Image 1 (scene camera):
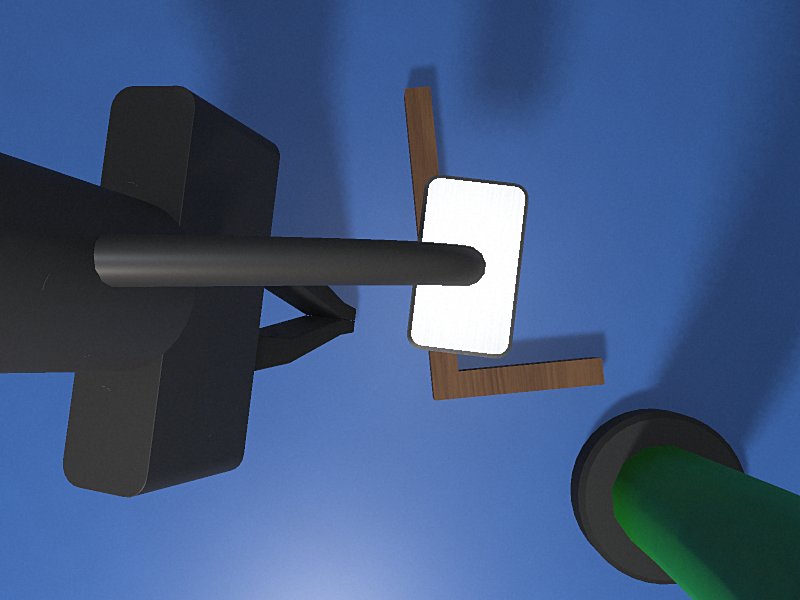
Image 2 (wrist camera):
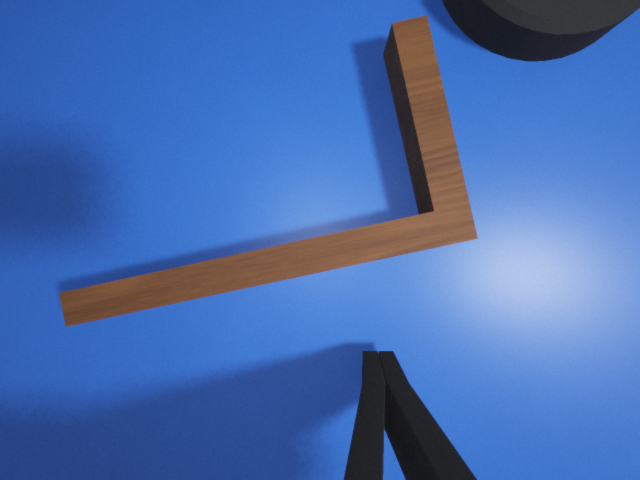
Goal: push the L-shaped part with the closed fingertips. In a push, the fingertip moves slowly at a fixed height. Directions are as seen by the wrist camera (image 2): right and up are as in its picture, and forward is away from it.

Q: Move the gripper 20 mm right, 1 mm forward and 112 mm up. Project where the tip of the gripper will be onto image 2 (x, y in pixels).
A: (421, 116)

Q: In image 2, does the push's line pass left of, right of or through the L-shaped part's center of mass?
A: Right of it

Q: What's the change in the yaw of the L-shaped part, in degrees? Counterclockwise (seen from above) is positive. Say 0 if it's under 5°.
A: 30

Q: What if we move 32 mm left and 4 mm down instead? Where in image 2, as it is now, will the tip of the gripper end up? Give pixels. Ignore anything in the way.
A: (303, 380)

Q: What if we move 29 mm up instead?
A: (377, 305)

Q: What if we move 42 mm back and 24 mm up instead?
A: (406, 355)

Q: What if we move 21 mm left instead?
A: (327, 372)
